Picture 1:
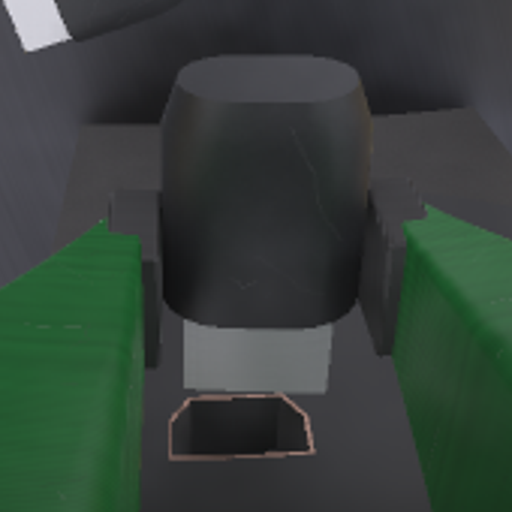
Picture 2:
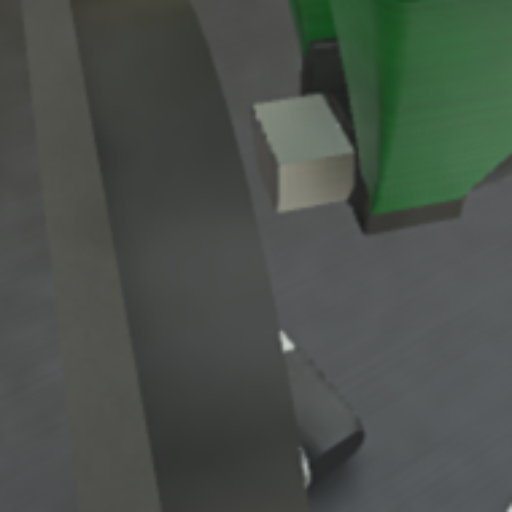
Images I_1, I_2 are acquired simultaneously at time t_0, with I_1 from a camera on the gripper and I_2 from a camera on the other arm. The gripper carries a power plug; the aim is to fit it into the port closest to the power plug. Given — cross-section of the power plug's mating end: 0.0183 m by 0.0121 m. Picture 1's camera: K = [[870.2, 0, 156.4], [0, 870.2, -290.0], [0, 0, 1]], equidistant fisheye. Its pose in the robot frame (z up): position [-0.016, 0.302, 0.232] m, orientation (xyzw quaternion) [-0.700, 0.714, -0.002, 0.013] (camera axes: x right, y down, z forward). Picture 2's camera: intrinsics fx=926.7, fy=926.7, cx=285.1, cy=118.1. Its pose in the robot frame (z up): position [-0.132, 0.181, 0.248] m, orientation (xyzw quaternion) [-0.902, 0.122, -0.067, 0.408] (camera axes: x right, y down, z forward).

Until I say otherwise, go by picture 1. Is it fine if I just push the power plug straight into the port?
Not yet. Turn the power plug 7° anticlockwise, as seen from its rear end. Move the power plug 1.9 mm to the left. Then guide it straight in.
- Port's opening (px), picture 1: (238, 425)
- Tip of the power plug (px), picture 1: (256, 364)
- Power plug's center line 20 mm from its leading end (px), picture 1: (262, 252)
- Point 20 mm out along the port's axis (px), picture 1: (243, 327)
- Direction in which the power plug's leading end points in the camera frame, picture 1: [0.01, 1.00, -0.02]
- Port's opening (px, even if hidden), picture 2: (189, 167)
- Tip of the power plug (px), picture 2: (265, 162)
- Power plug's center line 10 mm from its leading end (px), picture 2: (320, 152)
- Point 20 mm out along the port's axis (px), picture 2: (301, 148)
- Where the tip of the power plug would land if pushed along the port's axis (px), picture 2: (191, 175)
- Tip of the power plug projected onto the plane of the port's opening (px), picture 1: (252, 425)

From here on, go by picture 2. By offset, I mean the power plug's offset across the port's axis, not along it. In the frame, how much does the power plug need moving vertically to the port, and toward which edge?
1.4 mm, toward the top edge

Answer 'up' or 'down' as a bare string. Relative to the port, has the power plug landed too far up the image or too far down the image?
down
